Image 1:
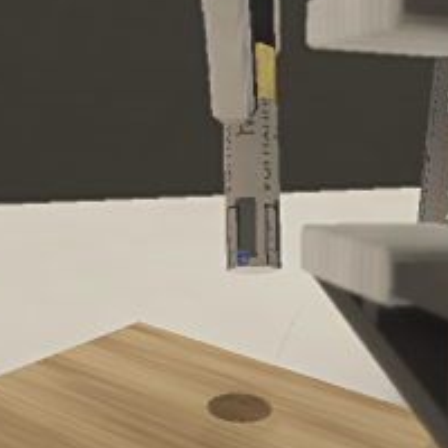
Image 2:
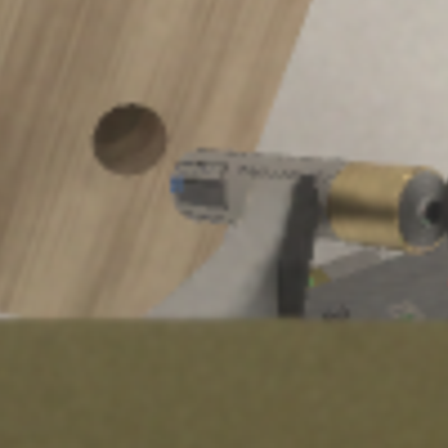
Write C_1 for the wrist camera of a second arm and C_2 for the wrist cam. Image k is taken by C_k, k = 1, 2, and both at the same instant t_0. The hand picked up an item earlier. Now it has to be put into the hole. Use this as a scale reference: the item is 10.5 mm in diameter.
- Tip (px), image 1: (253, 270)
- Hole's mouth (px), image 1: (239, 407)
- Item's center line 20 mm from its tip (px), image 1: (251, 167)
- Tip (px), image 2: (198, 184)
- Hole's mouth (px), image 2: (130, 140)
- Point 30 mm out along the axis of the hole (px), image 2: (171, 199)
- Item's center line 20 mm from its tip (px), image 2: (290, 195)
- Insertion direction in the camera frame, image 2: [-0.37, -0.31, 0.88]
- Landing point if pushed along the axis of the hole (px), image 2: (160, 136)
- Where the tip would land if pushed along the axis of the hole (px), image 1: (244, 396)
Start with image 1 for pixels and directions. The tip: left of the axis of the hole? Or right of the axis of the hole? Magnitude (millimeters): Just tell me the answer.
0.8 mm right
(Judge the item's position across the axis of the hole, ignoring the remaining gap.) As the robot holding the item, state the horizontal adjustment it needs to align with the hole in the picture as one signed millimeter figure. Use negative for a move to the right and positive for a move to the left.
+0.8 mm
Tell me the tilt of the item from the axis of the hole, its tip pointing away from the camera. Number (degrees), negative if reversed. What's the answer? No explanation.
-26
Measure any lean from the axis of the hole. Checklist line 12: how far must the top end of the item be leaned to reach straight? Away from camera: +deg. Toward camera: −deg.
-26°
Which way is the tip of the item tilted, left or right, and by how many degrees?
Right, 5 degrees
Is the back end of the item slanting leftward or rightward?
It slants leftward.
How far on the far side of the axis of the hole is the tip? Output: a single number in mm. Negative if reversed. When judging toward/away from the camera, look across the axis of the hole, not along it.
4.9
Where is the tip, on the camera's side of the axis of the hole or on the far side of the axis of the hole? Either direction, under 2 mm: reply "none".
Far side
